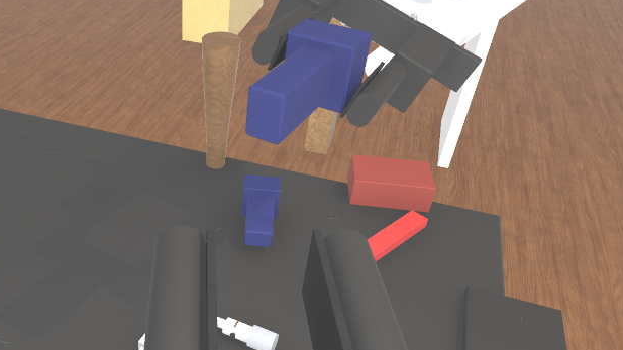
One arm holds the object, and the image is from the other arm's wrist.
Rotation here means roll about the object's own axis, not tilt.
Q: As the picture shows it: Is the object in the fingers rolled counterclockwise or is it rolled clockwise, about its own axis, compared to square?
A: counterclockwise
